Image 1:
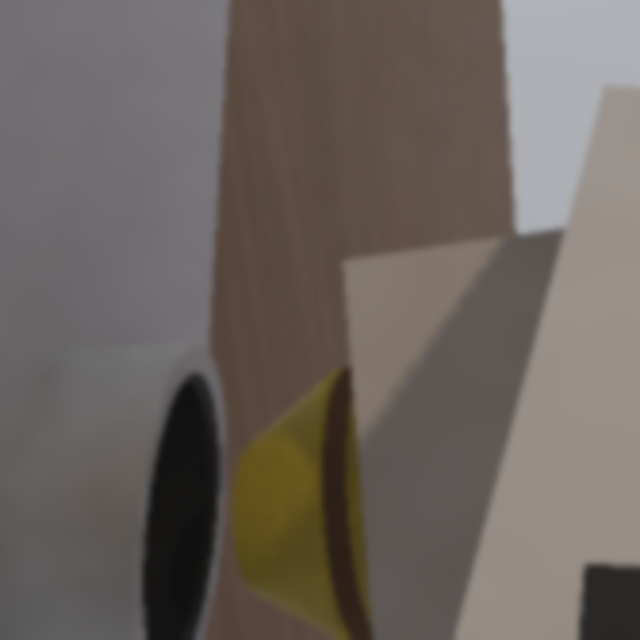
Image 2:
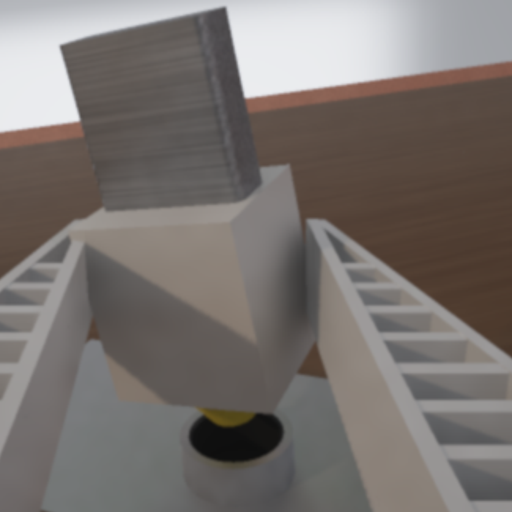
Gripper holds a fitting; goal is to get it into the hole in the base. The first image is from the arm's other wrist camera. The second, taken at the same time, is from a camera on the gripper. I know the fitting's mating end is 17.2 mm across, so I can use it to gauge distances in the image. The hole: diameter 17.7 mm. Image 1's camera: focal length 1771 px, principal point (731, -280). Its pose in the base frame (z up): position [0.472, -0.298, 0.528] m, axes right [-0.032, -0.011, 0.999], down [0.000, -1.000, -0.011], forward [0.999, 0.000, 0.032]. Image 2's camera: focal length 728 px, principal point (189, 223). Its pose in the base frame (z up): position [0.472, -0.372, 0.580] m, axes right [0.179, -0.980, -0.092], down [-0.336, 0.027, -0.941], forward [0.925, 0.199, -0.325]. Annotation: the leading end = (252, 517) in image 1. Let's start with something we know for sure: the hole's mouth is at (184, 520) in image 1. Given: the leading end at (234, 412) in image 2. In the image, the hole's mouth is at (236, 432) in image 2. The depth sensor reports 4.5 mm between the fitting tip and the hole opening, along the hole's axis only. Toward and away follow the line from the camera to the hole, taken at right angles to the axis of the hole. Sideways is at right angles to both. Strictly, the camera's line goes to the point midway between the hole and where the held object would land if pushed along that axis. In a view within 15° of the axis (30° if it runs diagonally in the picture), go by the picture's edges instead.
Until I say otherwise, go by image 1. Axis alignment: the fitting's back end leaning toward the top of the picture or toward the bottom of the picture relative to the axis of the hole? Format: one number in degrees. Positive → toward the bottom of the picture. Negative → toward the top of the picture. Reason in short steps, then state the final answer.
Leading end at (252, 517)
10 mm back along its center line: (398, 494)
If it were straight, that would be at (400, 513)
The difference has a component of 18.7 px toward the top of the picture
At about 16.14 px/mm, that's 18.7 / 16.14 = 1.2 mm
Its back end leans asin(1.2 / 10) = 7° that way, so its leading end points toward the bottom of the picture
Answer: -7
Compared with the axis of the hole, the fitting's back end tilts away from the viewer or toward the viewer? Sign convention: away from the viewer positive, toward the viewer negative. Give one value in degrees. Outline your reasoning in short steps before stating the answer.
Leading end at (252, 517)
10 mm back along its center line: (398, 494)
If it were straight, that would be at (400, 513)
The difference has a component of 1.5 px toward the viewer
At about 2.16 px/mm, that's 1.5 / 2.16 = 0.7 mm
Its back end leans asin(0.7 / 10) = 4° that way, so its leading end points away from the viewer
Answer: -4
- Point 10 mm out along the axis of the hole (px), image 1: (333, 516)
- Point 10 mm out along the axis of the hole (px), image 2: (232, 388)
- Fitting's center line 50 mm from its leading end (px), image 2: (175, 169)
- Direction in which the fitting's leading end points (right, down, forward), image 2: [0.22, 0.92, 0.31]
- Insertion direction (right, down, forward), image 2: [0.09, 0.94, 0.32]
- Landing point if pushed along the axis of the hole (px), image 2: (235, 431)
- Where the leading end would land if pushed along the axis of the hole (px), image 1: (184, 518)
